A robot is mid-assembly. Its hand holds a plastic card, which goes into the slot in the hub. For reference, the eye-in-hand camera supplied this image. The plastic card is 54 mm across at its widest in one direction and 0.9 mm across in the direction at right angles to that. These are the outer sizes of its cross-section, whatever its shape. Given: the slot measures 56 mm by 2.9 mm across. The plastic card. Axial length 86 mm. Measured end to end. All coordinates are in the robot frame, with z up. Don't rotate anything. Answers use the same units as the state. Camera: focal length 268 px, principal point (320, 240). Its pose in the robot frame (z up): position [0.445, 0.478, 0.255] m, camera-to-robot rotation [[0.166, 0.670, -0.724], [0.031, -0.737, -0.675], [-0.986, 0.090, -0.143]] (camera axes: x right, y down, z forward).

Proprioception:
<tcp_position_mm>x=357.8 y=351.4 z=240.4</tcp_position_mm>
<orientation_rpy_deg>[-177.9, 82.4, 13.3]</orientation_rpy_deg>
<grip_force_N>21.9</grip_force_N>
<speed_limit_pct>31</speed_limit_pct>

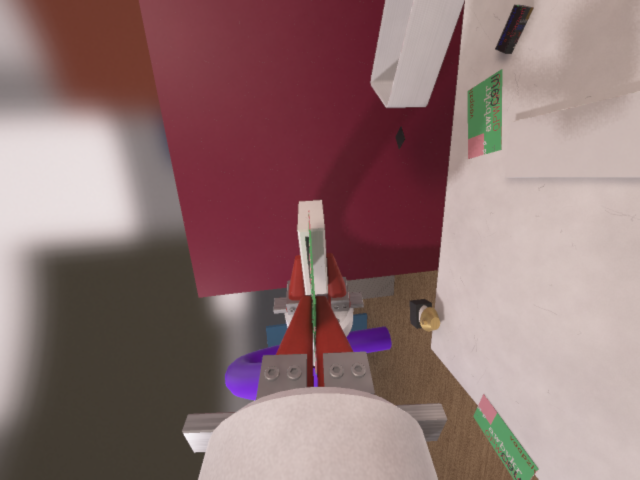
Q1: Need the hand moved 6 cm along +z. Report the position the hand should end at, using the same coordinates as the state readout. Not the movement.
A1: x=357.8 y=351.4 z=300.4
